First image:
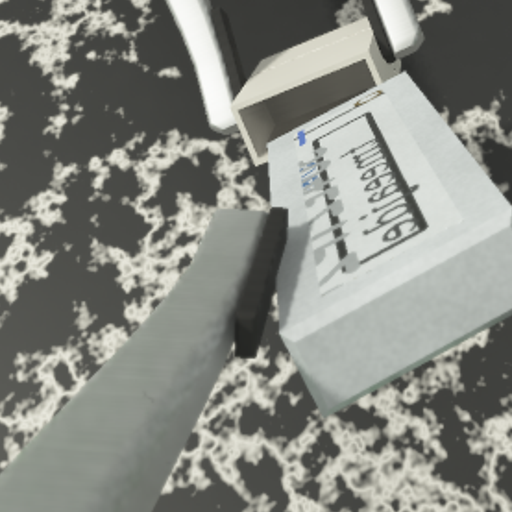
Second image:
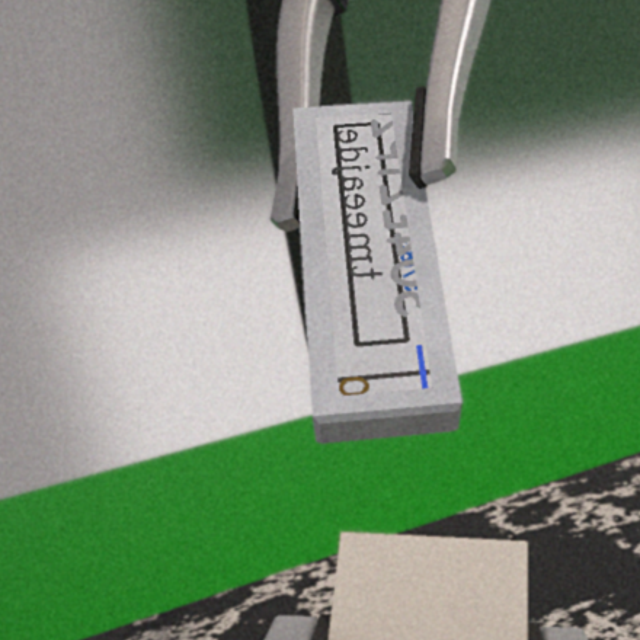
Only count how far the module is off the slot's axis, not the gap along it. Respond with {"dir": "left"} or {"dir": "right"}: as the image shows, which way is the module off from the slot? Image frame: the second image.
{"dir": "left"}
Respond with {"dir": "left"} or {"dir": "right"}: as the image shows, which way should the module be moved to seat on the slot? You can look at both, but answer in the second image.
{"dir": "right"}
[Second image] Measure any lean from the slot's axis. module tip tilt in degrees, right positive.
11
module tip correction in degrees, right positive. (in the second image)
-11
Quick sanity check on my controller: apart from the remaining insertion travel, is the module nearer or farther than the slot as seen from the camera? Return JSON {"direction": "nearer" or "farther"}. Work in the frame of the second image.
{"direction": "farther"}
